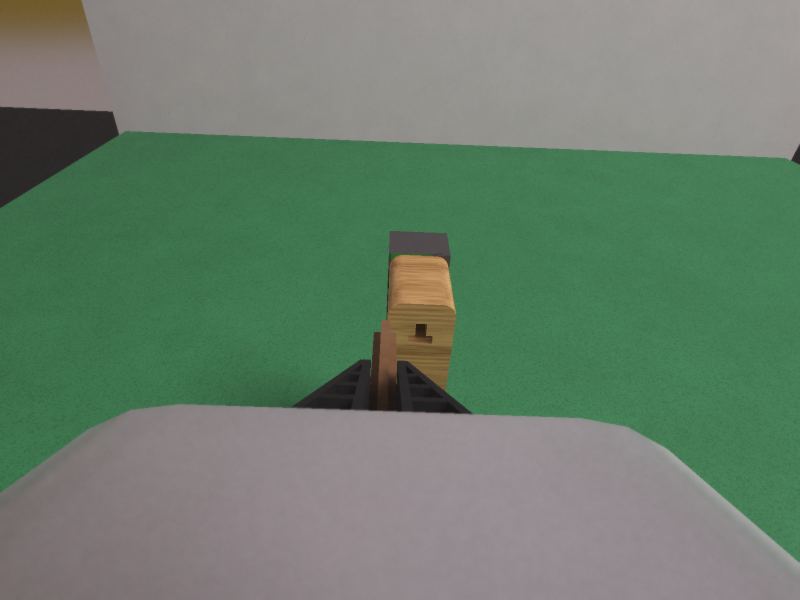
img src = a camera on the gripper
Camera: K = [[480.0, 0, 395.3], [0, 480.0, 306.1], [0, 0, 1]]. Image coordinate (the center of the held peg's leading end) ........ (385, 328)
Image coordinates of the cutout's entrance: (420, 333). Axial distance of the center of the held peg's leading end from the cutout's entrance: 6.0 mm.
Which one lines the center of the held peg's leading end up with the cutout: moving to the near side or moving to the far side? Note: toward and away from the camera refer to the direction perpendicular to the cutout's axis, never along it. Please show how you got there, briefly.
Tip at (385, 328), cutout at (420, 333)
Gap along the axis ≈ 6.0 mm
Pushed straight in, it lands at (385, 318)
Its miss has a component of 16.2 px to the near side
Scale that way ≈ 2.24 px/mm
Offset = 16.2 / 2.24 = 7.2 mm
=> far side

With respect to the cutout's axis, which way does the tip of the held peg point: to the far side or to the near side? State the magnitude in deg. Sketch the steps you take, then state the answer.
Tip at (385, 328)
30 mm back along its center line: (382, 391)
If it were straight, that would be at (382, 391)
The difference has a component of 0.2 px to the near side
At about 2.48 px/mm, that's 0.2 / 2.48 = 0.1 mm
Its tail end leans asin(0.1 / 30) = 0° that way
=> 0 deg

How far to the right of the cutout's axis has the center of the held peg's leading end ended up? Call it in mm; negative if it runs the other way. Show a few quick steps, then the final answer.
Tip at (385, 328), cutout at (420, 333)
Gap along the axis ≈ 6.0 mm
Pushed straight in, it lands at (385, 318)
Its miss has a component of 34.7 px left
Scale that way ≈ 2.82 px/mm
Offset = 34.7 / 2.82 = 12.3 mm
=> -12.3

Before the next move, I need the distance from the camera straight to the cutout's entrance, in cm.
17.3 cm

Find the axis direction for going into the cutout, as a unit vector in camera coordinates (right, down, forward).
[0.01, -0.57, 0.82]
